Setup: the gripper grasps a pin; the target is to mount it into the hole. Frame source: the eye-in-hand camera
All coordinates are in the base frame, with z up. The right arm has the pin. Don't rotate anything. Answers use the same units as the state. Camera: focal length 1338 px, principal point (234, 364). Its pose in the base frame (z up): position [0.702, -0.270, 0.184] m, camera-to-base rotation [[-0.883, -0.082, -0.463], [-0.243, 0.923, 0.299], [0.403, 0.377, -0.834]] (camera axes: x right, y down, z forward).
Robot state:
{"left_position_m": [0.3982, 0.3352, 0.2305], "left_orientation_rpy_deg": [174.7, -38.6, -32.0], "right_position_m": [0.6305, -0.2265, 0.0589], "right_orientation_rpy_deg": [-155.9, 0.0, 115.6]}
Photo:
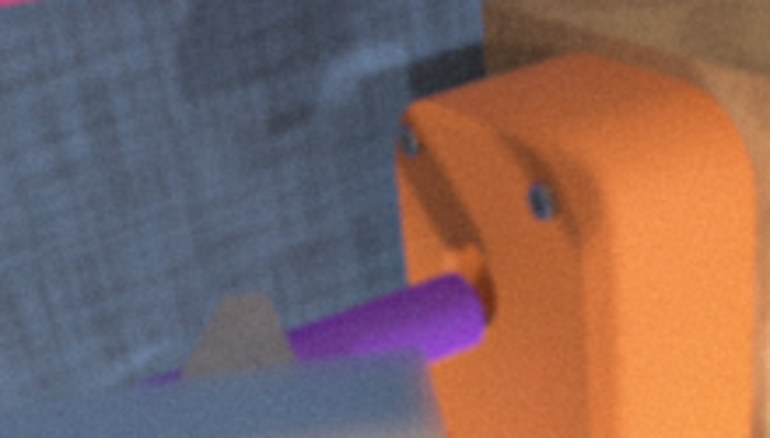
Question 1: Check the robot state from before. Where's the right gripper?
[0.6305, -0.2265, 0.0589]

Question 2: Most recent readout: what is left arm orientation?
[174.7, -38.6, -32.0]

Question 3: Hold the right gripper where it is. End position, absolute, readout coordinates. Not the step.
[0.6305, -0.2265, 0.0589]
